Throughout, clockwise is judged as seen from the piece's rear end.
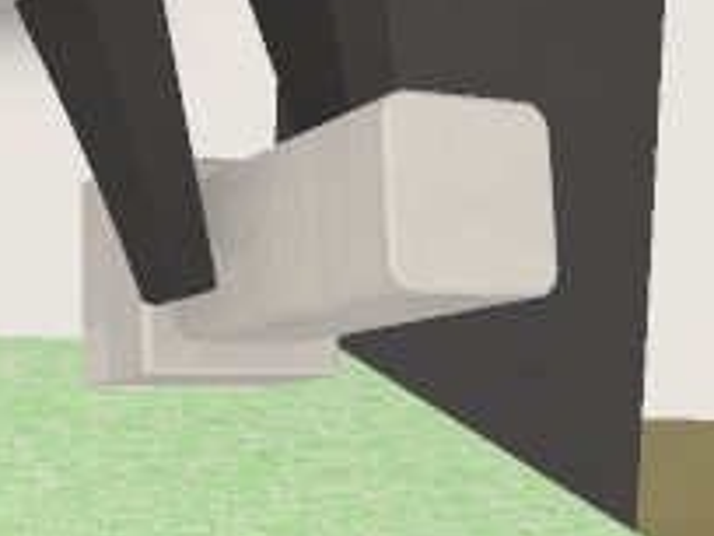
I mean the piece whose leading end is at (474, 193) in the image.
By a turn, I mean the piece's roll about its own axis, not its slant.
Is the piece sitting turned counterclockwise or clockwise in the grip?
counterclockwise

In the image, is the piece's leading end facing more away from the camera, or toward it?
toward

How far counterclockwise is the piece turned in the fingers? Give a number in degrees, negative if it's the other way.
+14.6
